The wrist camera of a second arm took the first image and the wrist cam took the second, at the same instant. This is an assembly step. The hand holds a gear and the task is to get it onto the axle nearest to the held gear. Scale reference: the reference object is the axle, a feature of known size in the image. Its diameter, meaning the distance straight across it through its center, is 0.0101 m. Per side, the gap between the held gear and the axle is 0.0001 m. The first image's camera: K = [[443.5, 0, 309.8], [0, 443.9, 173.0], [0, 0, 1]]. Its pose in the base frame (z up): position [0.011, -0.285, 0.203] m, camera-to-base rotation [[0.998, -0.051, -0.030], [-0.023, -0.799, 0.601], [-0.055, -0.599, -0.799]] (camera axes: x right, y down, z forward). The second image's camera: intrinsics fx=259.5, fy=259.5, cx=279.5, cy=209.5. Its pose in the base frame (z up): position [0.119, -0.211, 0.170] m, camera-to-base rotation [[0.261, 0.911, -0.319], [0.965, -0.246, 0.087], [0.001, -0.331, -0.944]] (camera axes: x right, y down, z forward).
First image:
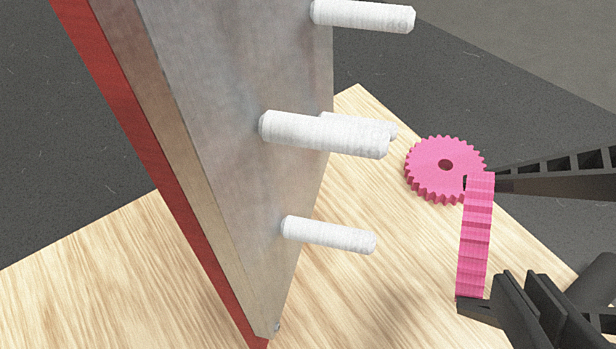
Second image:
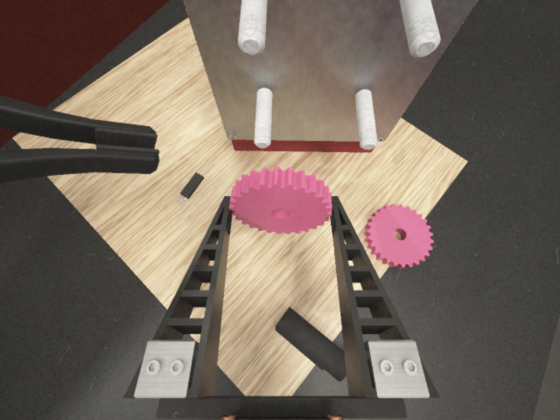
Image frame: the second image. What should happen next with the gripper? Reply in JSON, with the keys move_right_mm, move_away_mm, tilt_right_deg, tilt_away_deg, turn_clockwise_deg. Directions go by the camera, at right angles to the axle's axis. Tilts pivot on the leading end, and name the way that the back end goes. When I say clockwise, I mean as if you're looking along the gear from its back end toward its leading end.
{"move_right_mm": -11.9, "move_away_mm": 1.5, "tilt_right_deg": 3, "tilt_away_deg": 10, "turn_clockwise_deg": 0}

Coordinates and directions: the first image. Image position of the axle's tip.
x=375, y=244

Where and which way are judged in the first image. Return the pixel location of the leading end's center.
x=461, y=235

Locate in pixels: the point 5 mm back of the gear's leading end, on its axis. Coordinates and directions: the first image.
x=474, y=236

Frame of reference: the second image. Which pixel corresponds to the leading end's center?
x=281, y=197

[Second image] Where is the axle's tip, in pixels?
x=262, y=145

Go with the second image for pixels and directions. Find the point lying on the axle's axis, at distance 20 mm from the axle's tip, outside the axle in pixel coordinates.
x=260, y=175

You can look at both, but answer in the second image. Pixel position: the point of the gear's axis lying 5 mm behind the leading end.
x=280, y=205

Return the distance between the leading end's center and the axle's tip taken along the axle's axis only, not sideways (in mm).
34 mm

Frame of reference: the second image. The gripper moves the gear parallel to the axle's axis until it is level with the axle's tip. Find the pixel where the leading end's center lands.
x=282, y=144

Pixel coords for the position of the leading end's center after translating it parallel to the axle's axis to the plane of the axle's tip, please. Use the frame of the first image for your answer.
x=380, y=219

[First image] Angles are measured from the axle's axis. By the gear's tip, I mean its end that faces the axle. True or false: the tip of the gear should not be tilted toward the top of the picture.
False

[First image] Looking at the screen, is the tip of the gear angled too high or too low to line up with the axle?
Too low
